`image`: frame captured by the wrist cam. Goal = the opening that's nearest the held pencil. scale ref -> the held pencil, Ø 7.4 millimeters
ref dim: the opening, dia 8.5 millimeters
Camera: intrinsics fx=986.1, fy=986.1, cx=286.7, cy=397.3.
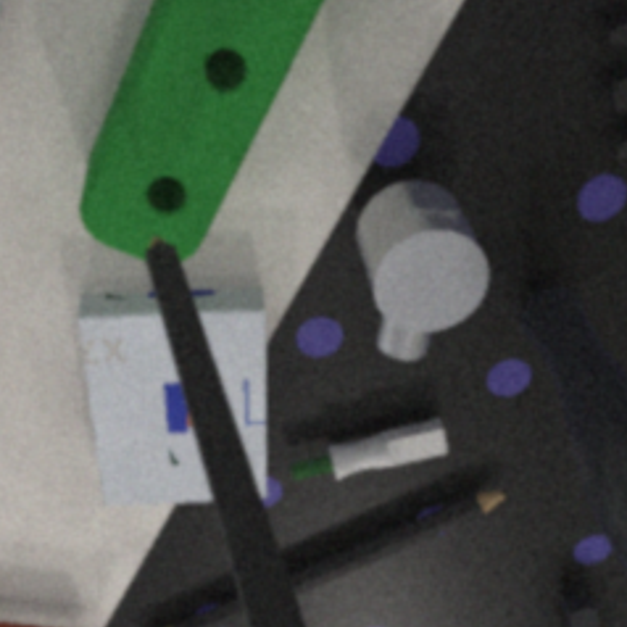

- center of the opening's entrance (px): [166, 195]
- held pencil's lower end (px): [155, 236]
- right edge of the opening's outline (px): [186, 197]
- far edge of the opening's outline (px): [165, 213]
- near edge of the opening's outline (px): [167, 177]
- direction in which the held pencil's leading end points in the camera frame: [-0.24, -0.57, 0.79]
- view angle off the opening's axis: 24°
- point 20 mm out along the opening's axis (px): [165, 238]
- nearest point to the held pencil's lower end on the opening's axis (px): [165, 213]
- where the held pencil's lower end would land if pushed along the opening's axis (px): [156, 218]

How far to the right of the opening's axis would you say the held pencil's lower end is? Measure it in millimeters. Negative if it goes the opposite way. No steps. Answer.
-2.1

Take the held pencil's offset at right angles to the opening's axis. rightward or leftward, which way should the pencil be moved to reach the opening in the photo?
rightward

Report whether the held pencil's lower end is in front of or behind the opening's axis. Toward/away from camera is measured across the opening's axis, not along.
behind

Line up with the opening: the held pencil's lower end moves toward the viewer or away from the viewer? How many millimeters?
toward, 5.5 mm

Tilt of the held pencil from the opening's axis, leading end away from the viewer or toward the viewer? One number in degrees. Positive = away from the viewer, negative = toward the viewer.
1

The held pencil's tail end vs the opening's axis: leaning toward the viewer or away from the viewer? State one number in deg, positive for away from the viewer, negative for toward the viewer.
-1

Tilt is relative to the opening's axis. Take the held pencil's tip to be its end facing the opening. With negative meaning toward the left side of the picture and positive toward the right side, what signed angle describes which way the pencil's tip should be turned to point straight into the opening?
+9°
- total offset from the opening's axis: 5.9 mm
